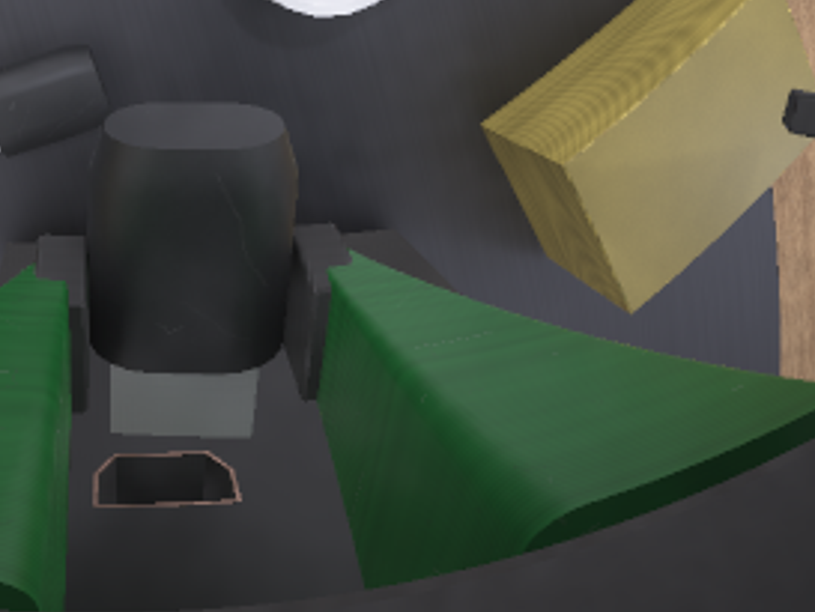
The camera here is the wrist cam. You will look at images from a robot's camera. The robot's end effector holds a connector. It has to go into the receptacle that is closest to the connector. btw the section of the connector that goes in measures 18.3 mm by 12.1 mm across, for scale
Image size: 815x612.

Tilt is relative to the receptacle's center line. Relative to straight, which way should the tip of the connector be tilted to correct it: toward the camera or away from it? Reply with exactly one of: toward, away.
toward
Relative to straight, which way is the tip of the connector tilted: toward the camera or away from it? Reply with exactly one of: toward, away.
away
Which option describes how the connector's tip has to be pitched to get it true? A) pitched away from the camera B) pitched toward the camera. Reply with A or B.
B
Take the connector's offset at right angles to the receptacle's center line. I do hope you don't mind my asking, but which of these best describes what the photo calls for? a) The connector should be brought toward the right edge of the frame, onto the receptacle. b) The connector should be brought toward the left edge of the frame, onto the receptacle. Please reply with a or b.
b
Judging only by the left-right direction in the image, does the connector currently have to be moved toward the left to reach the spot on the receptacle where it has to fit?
Yes
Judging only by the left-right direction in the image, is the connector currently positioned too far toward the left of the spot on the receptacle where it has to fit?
No
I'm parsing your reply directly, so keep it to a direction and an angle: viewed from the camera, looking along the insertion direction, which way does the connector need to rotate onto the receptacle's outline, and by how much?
counterclockwise 7°
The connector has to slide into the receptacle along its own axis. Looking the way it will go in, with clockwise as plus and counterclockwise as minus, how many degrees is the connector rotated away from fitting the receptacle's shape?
+7°
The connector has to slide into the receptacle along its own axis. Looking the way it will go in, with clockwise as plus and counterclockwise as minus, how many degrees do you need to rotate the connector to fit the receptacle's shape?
-7°
